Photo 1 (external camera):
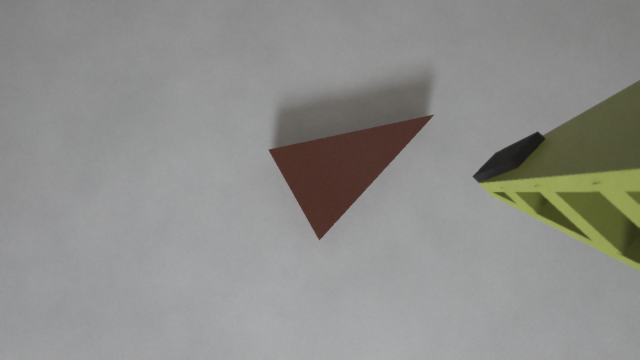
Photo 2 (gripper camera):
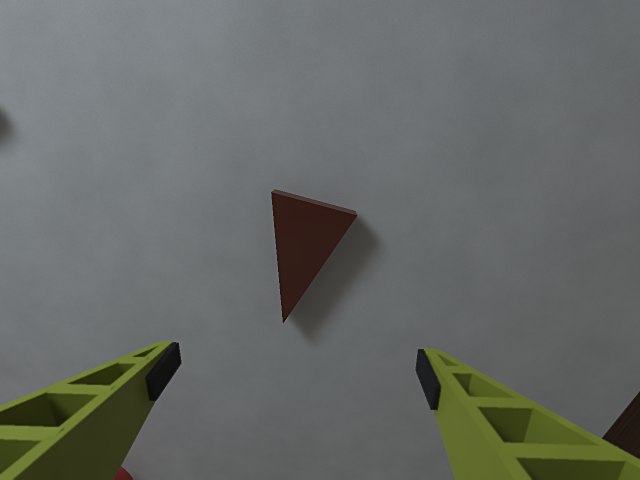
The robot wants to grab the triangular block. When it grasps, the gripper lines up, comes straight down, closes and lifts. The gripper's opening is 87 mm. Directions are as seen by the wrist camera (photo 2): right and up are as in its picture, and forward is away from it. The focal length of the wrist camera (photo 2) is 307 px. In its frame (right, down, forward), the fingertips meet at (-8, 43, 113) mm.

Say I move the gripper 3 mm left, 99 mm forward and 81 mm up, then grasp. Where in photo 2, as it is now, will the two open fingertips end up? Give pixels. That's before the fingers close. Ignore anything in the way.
(241, 183) and (367, 185)

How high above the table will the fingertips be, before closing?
4 mm

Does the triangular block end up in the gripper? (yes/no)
no

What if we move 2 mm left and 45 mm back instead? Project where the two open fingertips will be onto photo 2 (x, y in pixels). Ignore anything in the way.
(78, 425) and (469, 439)

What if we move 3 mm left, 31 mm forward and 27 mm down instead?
(204, 385) and (389, 390)

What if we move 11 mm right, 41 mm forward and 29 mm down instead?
(239, 380) and (412, 385)

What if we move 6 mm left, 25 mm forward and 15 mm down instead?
(192, 365) and (385, 371)

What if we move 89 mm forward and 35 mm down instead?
(241, 356) and (373, 360)

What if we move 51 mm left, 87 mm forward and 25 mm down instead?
(163, 342) and (296, 346)

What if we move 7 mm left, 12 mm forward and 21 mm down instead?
(177, 393) and (390, 400)
